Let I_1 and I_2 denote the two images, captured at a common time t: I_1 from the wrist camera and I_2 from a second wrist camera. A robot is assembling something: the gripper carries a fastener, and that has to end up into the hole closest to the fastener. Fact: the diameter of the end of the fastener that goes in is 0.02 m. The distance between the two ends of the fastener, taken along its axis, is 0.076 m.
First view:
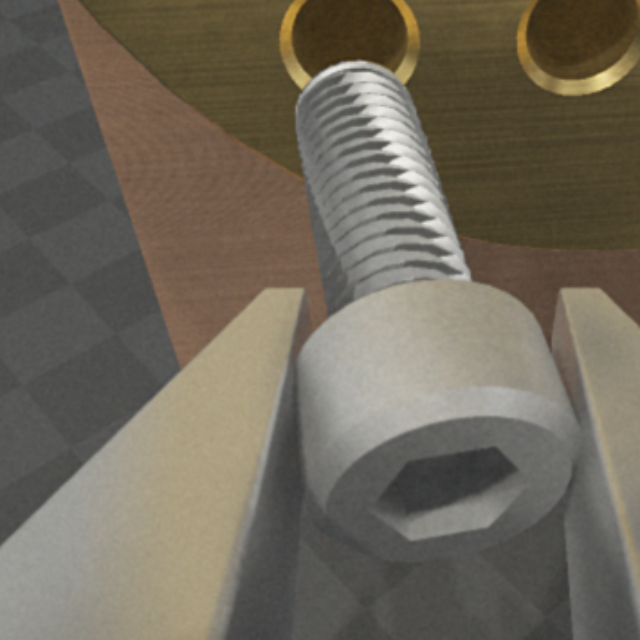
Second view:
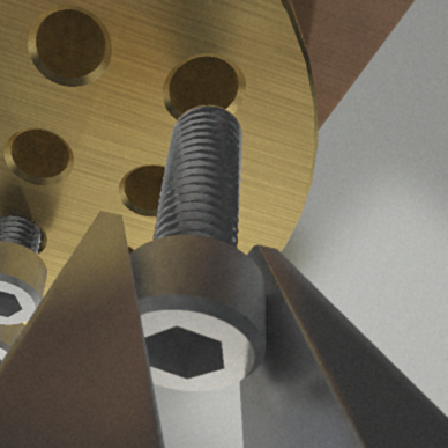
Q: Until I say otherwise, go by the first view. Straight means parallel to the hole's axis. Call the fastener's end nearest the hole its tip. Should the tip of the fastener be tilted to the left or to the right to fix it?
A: The tip should be tilted to the right.
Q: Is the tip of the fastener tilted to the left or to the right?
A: The tip is tilted to the left.
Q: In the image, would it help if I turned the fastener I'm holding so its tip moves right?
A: Yes
